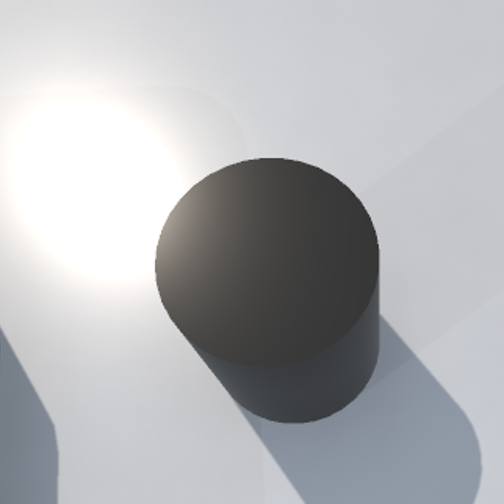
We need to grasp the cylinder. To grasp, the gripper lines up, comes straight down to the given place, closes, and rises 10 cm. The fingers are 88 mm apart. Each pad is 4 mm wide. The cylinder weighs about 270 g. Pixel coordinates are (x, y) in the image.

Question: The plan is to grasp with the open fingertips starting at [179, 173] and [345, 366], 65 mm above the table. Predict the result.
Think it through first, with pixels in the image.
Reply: Way in: clear.
The fingers overlap it by 20 mm from their tips.
Width at the pads: 66 mm
Once gripped, the pads press on it head-on.
Weight: about 270 g
Center of mass: [283, 305], 1 mm horizontally from the middle of where it's gripped
The pads can hold that.
Answer: It's held firmly, and lifts cleanly.
